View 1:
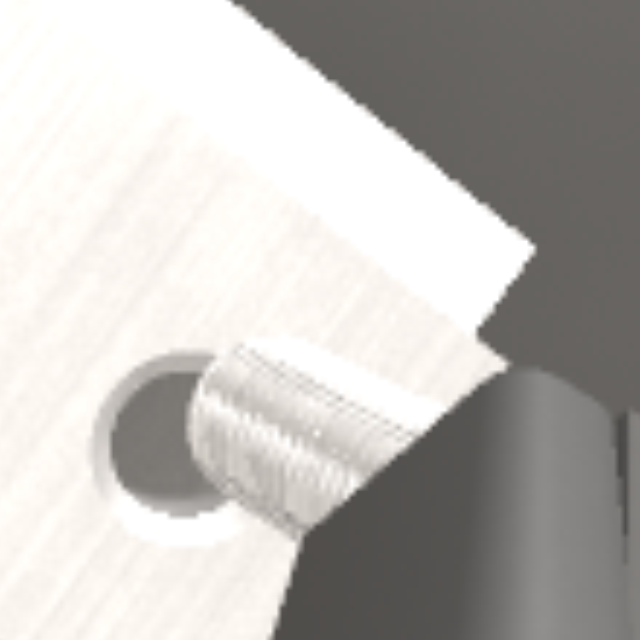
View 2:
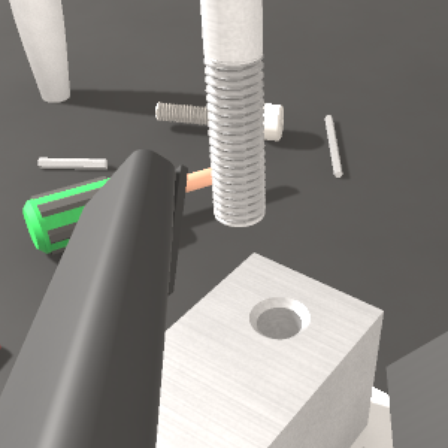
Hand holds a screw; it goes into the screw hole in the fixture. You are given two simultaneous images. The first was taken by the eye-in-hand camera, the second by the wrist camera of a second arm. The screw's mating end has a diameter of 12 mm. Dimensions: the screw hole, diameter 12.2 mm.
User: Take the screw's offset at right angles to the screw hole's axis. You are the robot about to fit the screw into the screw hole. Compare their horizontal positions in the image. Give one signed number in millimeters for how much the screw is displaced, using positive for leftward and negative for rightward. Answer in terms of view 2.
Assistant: +9.5 mm
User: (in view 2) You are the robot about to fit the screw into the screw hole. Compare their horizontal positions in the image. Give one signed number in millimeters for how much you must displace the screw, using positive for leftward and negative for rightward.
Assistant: -9.5 mm
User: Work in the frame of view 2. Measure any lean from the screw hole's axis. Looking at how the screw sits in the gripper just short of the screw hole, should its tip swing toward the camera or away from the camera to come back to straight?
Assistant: Its tip should swing 4° away from the camera.
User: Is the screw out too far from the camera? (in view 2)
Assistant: No
